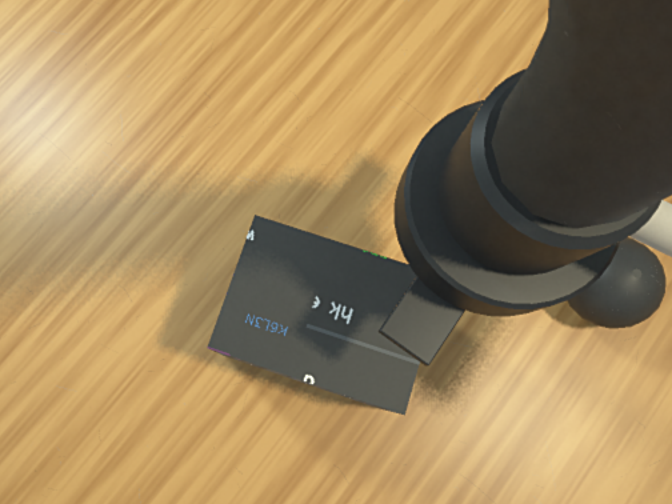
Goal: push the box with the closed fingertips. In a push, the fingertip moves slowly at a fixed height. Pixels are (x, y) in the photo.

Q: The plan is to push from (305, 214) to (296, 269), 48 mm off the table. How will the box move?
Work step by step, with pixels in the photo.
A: In the photo, it goes mostly down.
The center of mass is at (323, 319).
The push's line passes left of the center of mass.
Pushing down, left of the center of mass, turns it counterclockwise.
Answer: It slides, and turns counterclockwise by about 15° (seen from above).
